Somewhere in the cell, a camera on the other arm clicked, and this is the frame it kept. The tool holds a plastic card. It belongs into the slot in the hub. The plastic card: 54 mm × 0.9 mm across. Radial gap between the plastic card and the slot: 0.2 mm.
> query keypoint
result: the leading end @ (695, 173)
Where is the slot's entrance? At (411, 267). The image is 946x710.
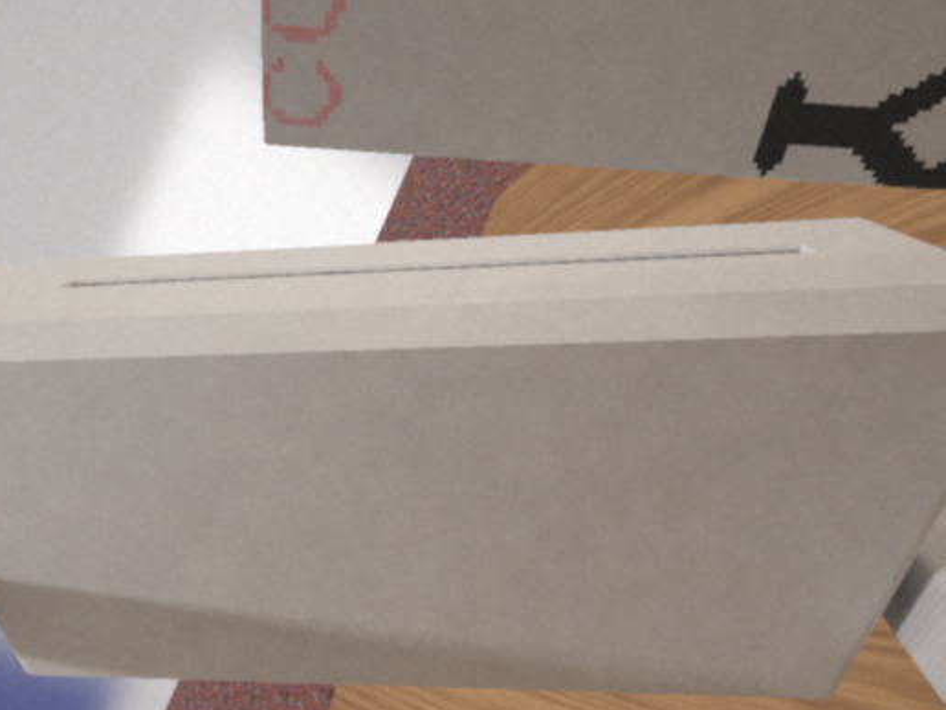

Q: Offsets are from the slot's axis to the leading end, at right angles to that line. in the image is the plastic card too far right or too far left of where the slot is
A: too far right
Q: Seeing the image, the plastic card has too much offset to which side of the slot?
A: The right
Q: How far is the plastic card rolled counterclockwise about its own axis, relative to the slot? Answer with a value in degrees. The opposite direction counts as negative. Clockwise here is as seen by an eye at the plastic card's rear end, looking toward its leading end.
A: 6
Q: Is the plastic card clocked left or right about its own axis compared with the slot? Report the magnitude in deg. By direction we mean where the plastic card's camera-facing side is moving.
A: 6° right
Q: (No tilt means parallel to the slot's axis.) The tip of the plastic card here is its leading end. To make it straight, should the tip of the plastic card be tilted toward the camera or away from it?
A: The tip should be tilted 6° away from the camera.
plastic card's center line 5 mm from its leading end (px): (722, 81)
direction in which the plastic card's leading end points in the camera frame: [-0.06, 0.88, 0.47]
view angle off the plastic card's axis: 88°
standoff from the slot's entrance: 5.7 mm
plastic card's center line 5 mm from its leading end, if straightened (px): (714, 81)
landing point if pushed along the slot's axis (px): (675, 263)
